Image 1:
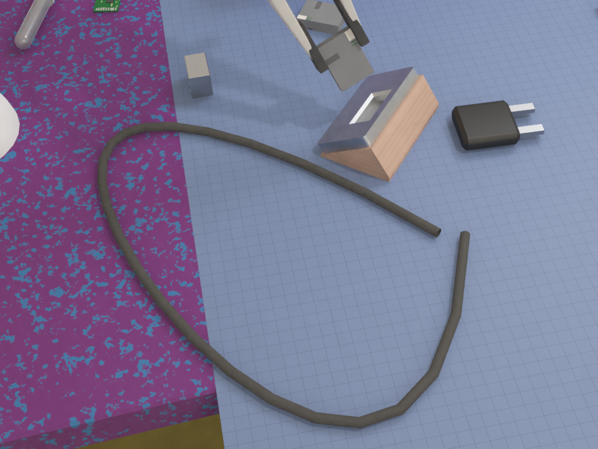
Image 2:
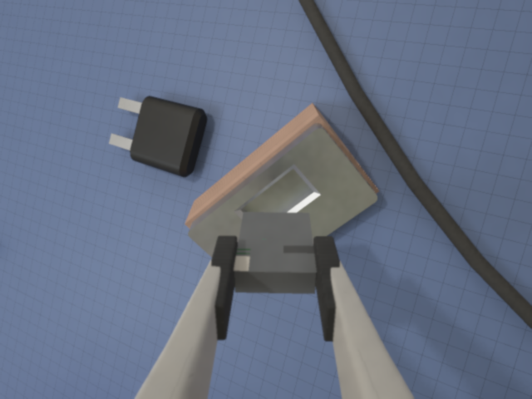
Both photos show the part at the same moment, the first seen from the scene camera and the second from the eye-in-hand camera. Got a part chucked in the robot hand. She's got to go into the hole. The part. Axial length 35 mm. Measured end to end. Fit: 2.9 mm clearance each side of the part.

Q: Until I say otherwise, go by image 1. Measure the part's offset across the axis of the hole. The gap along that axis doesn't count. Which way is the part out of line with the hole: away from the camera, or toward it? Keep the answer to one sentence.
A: It is out of line toward the camera.

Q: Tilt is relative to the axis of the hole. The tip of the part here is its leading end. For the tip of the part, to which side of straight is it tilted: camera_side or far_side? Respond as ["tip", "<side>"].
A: ["tip", "camera_side"]

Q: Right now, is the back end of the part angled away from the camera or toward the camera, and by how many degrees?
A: Away from the camera, 4 degrees

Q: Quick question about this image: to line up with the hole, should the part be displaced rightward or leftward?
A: It should be displaced leftward.
